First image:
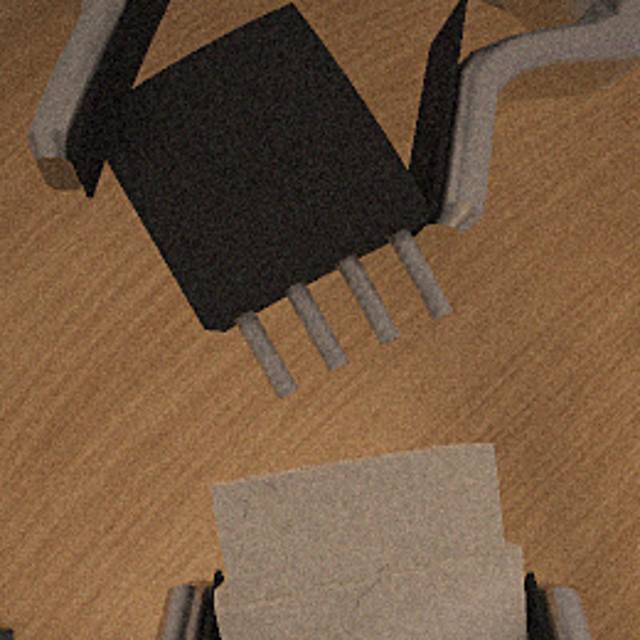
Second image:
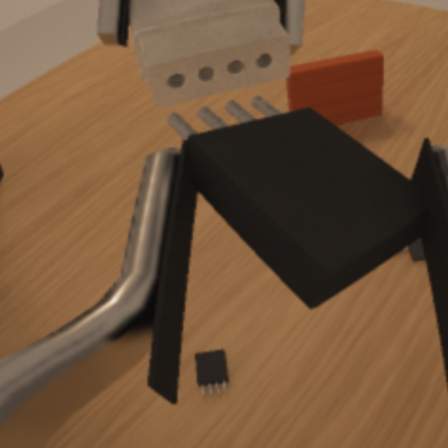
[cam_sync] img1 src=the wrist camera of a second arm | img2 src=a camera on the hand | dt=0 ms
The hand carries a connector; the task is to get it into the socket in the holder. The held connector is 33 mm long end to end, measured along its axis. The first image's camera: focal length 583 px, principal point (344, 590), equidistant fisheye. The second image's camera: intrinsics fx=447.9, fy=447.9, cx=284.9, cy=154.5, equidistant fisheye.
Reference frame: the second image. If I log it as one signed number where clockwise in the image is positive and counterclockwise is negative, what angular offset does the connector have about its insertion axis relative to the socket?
19°

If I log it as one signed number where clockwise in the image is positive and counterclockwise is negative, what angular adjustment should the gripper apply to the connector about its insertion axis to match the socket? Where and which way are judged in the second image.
-19°

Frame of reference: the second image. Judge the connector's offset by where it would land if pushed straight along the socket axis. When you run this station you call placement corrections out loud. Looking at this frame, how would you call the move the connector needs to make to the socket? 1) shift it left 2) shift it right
2

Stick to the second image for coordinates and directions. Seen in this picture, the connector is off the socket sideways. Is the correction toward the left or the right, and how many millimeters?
Toward the right, 3 mm

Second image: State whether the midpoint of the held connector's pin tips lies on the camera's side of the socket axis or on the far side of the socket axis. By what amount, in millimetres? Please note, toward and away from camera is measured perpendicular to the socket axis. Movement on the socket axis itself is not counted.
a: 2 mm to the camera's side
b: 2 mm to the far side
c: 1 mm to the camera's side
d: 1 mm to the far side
c

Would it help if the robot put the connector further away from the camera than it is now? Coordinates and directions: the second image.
Yes

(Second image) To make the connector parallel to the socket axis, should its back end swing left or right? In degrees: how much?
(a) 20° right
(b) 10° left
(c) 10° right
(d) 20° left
d

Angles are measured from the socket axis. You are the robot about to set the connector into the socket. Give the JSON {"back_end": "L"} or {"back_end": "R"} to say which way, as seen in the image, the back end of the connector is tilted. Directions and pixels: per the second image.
{"back_end": "R"}

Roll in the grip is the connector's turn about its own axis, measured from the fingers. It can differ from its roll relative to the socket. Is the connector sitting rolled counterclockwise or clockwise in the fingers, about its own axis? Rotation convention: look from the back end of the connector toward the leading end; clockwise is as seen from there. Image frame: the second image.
Clockwise
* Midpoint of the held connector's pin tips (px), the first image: (365, 353)
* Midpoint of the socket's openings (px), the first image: (348, 461)
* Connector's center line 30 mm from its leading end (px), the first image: (207, 90)
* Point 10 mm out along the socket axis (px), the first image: (330, 349)
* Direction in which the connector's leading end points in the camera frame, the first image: [0.47, 0.82, 0.33]
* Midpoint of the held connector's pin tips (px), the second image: (217, 108)
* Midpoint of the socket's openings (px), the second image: (221, 71)
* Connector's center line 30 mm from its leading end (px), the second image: (364, 235)
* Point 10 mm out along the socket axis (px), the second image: (237, 108)
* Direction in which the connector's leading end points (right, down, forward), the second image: [-0.65, -0.54, 0.54]
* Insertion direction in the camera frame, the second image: [-0.34, -0.69, 0.64]
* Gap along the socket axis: 9 mm
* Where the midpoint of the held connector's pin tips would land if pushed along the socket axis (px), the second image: (204, 74)
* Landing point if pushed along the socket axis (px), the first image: (380, 456)
